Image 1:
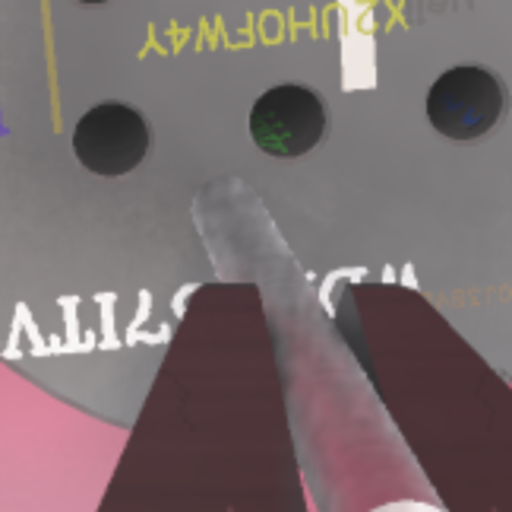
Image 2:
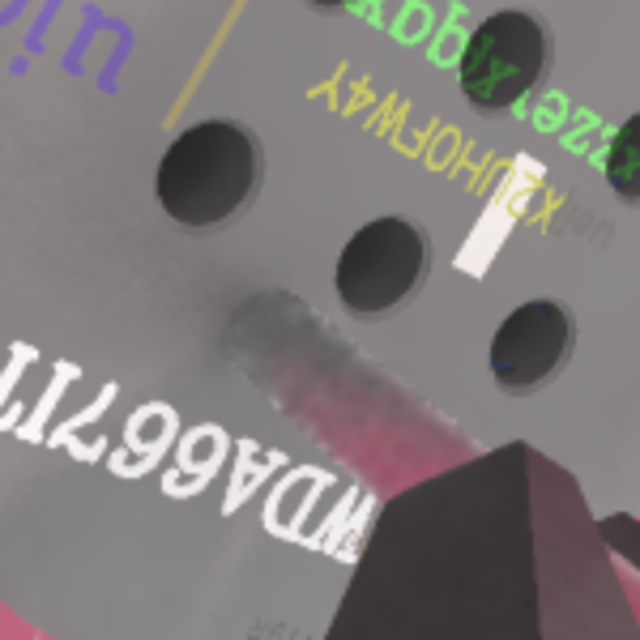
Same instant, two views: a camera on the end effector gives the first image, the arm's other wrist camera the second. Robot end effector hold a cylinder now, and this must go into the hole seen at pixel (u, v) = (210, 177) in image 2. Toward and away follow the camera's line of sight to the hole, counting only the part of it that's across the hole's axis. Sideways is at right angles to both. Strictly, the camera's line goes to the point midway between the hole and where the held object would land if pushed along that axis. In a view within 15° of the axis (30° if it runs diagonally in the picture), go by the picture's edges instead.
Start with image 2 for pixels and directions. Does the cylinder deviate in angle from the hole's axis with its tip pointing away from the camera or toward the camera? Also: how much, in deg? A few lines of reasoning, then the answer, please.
If it were straight, the cylinder would be seen about 40° from end-on
It's seen about 40° from end-on
Its back end leans 40 - 40 = 0°
So: 0°
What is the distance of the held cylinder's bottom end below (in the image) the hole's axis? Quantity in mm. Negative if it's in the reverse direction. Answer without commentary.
+4.4
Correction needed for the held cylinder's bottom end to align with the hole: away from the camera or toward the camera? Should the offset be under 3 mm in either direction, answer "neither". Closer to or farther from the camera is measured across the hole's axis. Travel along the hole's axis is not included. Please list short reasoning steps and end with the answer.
Image 2: tip at [263, 330], hole at [210, 177]
Image 1: tip at [225, 207], hole at [111, 141]
Let g be the gap along the axis, d the offset away from image 2's camera, and s the offset downward in image 2
s ≈ 4.4 mm
In image 2 it looks 7.2 mm out along the axis: 0.58 g + 0.81 d - 0.04 s = 7.2
In image 1 it looks 6.7 mm across the axis (right is positive): 0.93 d - 0.36 s = 6.7
Solving: g = 0.3 mm, d = 8.9 mm
So: toward
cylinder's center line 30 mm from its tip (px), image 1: [329, 411]
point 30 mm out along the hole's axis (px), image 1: [163, 317]
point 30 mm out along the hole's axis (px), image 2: [600, 469]
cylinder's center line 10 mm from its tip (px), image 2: [365, 418]
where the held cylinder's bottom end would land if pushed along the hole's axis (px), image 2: [262, 328]
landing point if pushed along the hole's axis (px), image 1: [224, 206]
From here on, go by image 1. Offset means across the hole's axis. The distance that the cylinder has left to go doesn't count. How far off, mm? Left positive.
-6.0 mm
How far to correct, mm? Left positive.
6.0 mm
